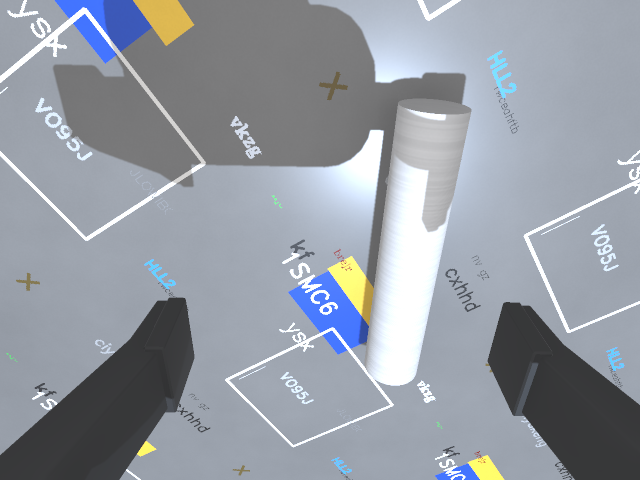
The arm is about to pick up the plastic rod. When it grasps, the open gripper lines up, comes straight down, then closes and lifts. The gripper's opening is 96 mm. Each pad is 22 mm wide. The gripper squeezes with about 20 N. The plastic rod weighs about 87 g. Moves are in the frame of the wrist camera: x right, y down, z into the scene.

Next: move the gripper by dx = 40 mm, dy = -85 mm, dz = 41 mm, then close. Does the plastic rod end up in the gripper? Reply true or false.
true

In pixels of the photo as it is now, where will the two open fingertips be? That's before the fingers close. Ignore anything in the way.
(318, 100) and (552, 105)
